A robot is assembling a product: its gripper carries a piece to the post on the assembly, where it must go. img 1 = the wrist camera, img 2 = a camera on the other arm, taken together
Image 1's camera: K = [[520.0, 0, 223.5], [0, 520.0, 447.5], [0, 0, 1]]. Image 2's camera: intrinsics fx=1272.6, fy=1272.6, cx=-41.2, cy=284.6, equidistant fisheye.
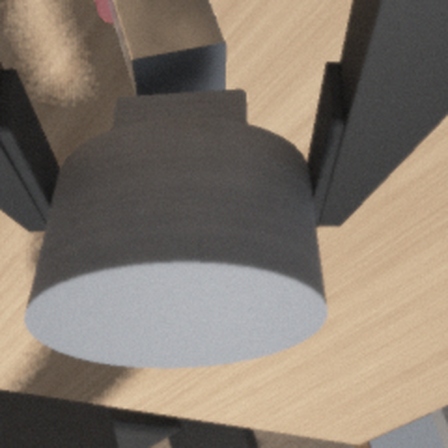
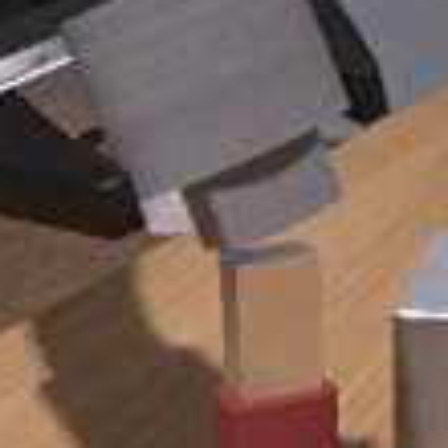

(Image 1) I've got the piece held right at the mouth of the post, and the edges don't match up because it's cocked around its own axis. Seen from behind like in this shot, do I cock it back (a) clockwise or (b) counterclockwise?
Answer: a

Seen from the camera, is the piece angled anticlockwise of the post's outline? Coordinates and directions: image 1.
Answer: Yes

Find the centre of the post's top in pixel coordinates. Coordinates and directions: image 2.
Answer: [268, 252]

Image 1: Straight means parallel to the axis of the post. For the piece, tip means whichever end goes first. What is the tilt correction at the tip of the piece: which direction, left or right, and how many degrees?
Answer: Left, 12°

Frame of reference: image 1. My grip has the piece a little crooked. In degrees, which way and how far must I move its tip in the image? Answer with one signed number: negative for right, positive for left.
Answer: 12°

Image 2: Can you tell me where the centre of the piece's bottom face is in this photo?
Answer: [273, 225]

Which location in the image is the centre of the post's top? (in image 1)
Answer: [181, 75]

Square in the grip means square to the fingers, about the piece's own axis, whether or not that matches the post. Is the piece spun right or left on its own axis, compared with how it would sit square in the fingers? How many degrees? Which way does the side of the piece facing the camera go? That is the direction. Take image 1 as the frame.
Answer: 2° left

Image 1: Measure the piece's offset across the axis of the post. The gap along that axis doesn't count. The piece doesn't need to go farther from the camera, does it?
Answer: No, it doesn't.

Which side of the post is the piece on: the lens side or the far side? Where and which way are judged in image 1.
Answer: the far side

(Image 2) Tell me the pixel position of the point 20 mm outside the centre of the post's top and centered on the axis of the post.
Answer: [262, 155]

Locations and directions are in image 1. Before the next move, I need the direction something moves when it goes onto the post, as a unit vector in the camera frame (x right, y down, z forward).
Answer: [-0.27, -0.92, 0.29]

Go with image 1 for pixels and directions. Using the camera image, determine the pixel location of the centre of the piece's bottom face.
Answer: [185, 135]

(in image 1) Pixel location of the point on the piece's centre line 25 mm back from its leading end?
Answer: [181, 214]

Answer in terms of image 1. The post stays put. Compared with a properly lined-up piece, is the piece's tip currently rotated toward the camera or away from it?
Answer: The tip is rotated 15° away from the camera.

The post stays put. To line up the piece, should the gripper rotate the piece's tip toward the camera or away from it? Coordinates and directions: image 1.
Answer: Rotate the tip 15° toward the camera.

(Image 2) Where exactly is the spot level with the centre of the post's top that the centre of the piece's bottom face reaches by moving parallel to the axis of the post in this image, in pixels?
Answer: [275, 262]

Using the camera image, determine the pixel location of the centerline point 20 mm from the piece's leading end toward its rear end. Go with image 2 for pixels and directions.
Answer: [235, 130]

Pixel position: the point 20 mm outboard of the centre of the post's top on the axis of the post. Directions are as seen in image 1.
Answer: [206, 150]

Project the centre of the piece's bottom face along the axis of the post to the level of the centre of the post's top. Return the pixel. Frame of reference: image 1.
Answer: [176, 109]

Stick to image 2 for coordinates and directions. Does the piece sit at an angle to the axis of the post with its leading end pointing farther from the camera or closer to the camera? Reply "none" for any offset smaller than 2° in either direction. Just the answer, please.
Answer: closer

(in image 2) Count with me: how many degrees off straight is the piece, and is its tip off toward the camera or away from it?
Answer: 5 degrees, toward the camera.
